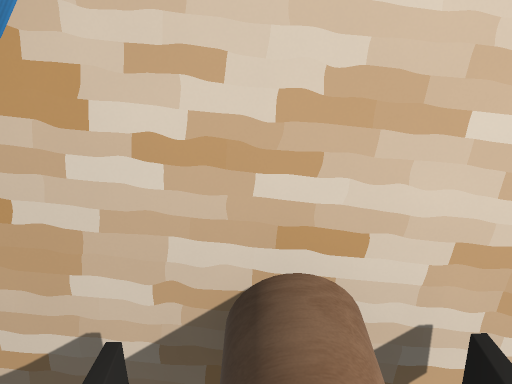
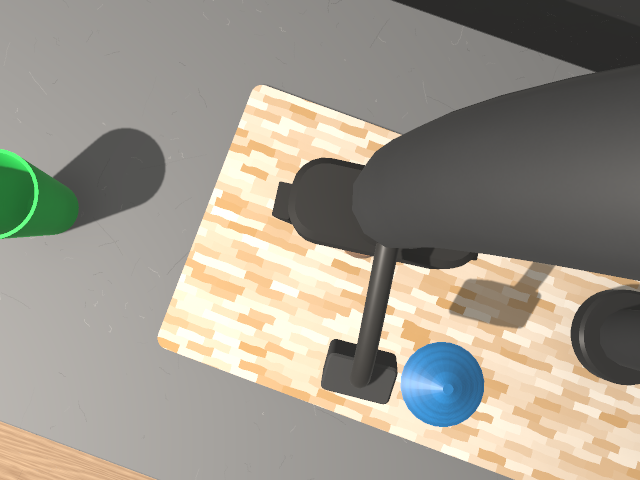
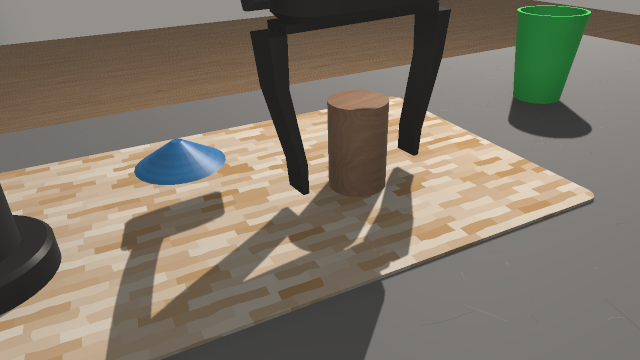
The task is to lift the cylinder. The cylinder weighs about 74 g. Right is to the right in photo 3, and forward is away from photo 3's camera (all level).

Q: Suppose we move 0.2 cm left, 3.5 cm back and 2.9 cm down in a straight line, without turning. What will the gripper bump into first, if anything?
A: The table
